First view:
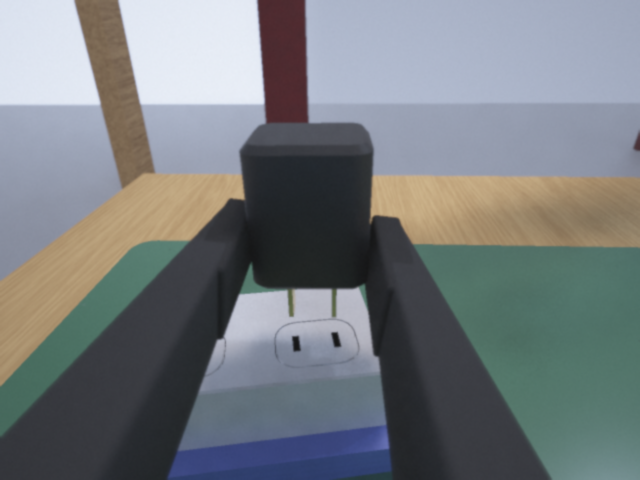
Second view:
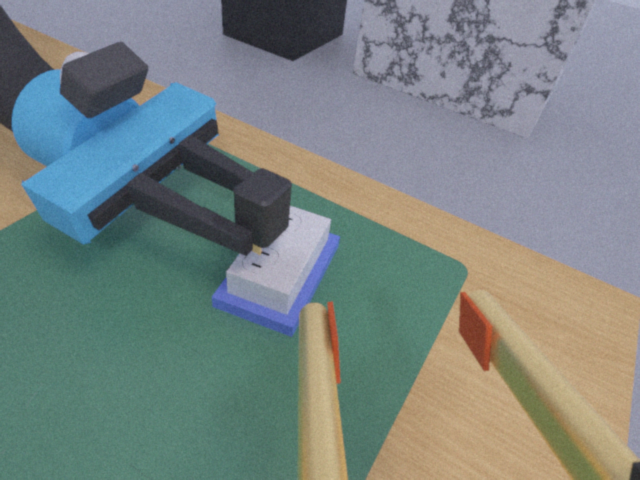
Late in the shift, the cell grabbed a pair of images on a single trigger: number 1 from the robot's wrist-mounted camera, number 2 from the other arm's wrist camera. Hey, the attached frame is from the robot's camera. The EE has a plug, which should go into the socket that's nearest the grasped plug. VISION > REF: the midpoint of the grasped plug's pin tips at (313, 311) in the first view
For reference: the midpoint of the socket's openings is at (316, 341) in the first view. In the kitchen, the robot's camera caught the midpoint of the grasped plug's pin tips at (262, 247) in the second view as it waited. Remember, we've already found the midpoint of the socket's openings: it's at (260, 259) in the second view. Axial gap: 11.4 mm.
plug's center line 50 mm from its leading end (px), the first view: (308, 149)
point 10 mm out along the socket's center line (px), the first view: (315, 316)
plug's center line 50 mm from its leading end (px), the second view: (263, 189)
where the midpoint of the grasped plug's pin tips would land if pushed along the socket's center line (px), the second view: (262, 259)
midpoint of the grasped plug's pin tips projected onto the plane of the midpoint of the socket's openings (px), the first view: (314, 340)
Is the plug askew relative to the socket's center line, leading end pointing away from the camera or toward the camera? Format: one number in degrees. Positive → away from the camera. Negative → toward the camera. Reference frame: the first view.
0
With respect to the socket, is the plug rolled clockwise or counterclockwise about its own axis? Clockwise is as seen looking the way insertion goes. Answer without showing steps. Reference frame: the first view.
clockwise
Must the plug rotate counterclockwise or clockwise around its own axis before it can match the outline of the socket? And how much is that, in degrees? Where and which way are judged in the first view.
counterclockwise, 9°
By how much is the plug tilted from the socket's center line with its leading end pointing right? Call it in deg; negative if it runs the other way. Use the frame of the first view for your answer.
0
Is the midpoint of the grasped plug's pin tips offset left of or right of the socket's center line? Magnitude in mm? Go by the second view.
right, 0.9 mm
